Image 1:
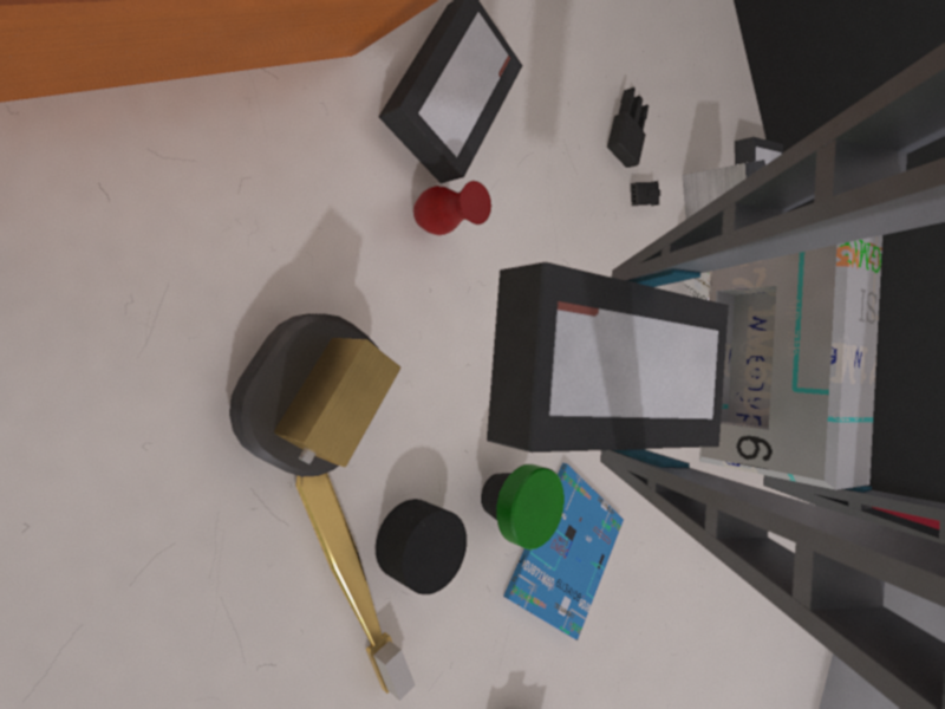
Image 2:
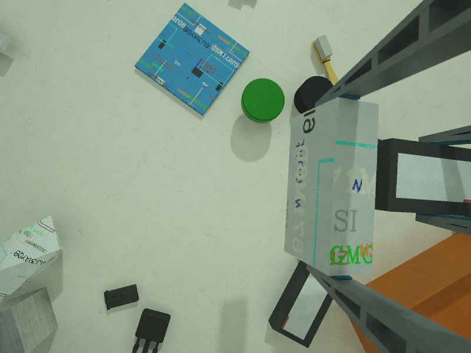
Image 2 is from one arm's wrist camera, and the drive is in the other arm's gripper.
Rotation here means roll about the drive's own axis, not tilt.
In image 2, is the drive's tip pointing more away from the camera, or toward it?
Toward

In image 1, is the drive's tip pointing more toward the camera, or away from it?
Away
